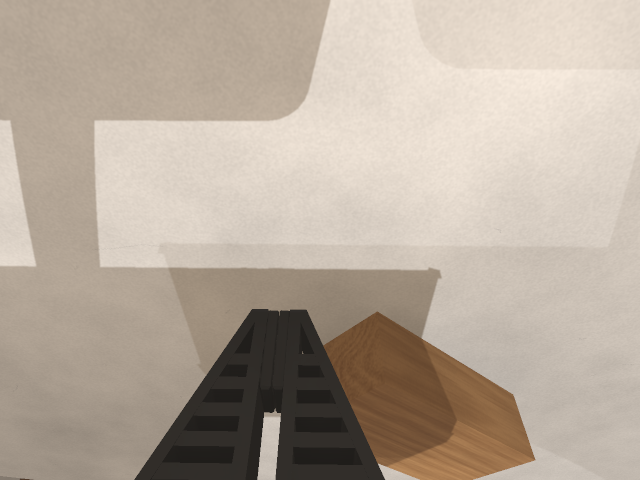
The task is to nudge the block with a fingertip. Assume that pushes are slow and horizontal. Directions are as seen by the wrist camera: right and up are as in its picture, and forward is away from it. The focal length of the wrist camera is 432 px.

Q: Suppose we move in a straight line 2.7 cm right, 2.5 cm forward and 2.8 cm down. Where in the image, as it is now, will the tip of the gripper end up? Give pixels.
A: [379, 401]

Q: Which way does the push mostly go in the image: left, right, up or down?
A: right

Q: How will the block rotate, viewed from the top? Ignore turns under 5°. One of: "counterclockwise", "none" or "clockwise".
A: none

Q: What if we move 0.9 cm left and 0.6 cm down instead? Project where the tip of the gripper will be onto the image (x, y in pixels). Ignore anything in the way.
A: [243, 348]
